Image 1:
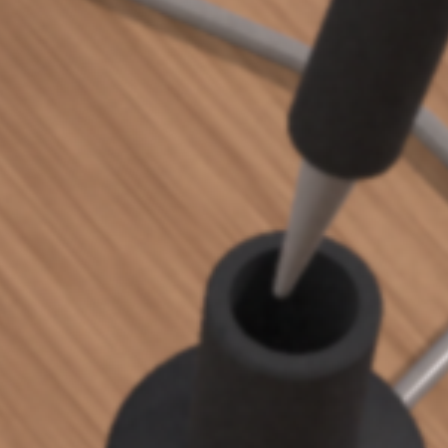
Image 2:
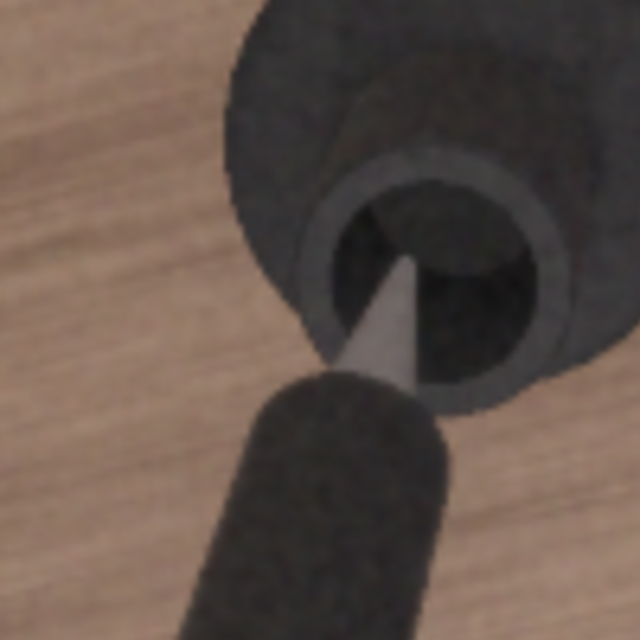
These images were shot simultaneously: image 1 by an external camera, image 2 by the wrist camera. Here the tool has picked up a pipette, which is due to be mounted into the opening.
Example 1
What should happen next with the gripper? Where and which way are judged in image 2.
Swing the pipette's tail end 9 degrees toward the camera, pivoting on its tip. Then push it straight in.
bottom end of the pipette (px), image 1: (281, 291)
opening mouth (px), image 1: (294, 300)
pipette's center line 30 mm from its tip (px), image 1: (383, 36)
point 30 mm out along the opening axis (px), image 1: (334, 49)
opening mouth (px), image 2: (434, 284)
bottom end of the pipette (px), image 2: (406, 267)
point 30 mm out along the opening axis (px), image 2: (375, 508)
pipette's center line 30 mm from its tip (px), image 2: (311, 593)
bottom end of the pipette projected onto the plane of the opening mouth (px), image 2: (412, 246)
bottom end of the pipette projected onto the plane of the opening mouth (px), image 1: (277, 317)
